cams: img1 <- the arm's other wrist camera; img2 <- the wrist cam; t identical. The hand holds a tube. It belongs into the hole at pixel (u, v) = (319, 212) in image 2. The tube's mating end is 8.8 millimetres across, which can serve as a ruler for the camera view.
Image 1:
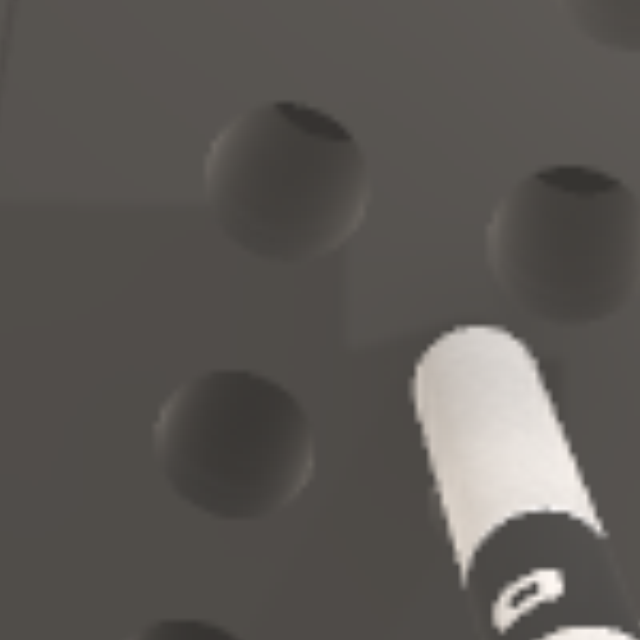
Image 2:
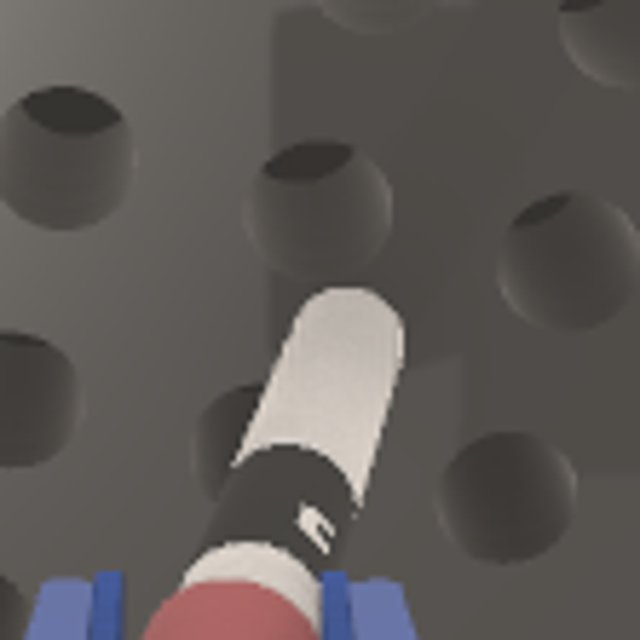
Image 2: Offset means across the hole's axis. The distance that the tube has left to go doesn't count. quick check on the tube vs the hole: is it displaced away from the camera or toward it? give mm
away from the camera, 10 mm
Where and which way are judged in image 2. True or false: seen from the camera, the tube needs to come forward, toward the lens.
True
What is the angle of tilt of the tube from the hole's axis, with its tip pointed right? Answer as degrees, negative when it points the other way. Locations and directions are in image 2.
10
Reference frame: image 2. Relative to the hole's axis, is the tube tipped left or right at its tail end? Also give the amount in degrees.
left, 10°
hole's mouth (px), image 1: x=510, y=506
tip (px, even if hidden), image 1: x=474, y=381
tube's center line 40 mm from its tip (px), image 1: x=553, y=615
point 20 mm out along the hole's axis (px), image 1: x=493, y=626
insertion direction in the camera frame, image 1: [0.04, -0.21, 0.98]
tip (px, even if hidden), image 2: x=349, y=336
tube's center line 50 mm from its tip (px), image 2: x=254, y=601
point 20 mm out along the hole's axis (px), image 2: x=335, y=288
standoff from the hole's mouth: 1 mm
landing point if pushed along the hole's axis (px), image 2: x=348, y=333
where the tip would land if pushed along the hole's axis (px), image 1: x=475, y=377
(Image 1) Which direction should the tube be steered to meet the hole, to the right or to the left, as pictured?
It should be steered to the right.
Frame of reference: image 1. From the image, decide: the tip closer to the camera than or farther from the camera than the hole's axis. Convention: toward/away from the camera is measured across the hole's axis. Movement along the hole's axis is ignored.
closer
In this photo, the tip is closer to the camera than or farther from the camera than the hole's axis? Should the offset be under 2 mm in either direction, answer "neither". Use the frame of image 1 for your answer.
closer
